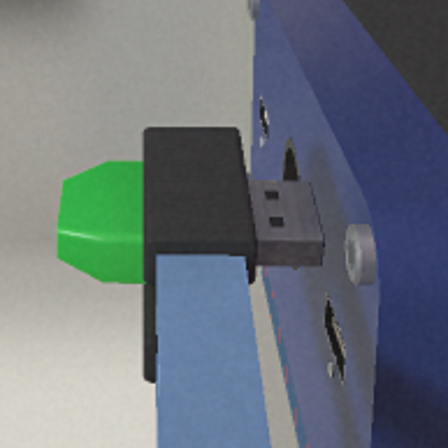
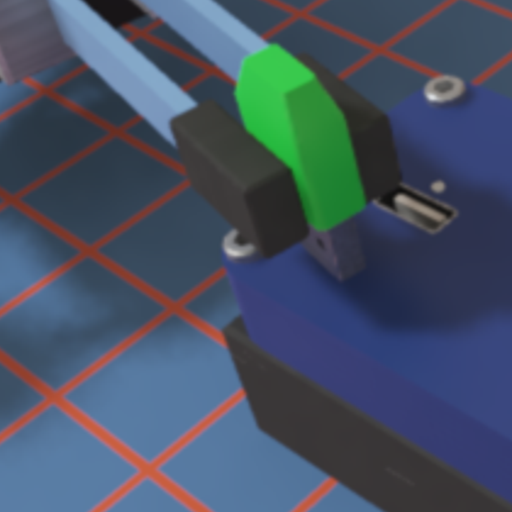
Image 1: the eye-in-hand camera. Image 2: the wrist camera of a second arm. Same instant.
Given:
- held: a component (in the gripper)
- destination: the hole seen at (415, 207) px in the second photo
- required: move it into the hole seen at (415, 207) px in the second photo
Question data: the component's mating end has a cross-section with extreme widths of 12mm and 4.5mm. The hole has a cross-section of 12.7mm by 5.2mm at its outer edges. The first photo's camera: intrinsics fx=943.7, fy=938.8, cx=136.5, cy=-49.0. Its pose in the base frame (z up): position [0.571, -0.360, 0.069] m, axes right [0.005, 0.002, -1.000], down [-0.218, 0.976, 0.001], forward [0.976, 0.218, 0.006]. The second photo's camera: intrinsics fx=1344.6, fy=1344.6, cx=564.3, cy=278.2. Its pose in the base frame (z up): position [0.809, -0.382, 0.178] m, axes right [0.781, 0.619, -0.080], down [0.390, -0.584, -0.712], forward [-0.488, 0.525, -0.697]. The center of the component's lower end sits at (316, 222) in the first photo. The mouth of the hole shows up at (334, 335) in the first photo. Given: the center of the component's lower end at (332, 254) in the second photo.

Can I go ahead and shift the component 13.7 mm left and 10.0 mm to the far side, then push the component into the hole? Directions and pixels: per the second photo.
No. That move goes the wrong way. Twist the component 12° counterclockwise, as seen from its tail end. Shift the component 13.7 mm right and 10.0 mm to the far side. Then slide it straight in.
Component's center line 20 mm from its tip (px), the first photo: (164, 220)
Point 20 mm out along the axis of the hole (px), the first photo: (187, 335)
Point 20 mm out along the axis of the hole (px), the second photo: (393, 103)
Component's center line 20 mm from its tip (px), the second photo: (301, 150)
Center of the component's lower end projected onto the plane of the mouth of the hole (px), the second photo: (336, 270)
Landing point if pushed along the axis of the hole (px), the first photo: (340, 222)
